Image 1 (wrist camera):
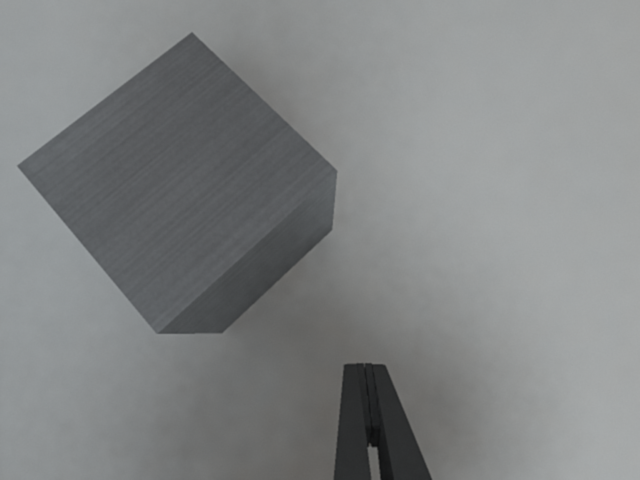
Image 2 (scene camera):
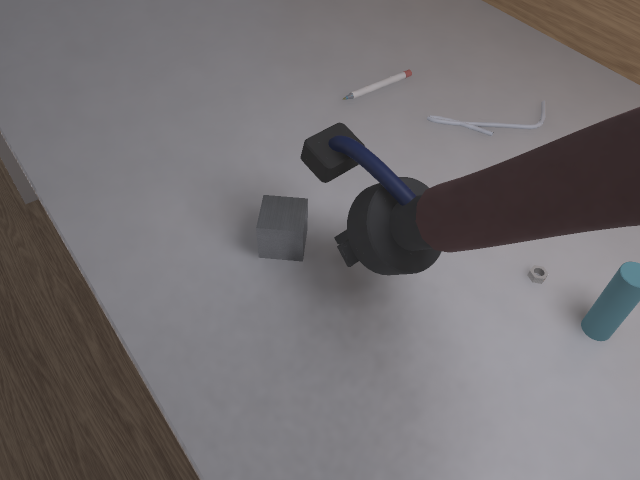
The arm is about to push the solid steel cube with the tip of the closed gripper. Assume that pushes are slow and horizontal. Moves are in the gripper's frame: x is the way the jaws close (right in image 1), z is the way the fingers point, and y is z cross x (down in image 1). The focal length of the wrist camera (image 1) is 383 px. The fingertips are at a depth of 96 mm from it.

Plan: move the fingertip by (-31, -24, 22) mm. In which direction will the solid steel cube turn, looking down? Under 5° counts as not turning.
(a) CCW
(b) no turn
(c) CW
b
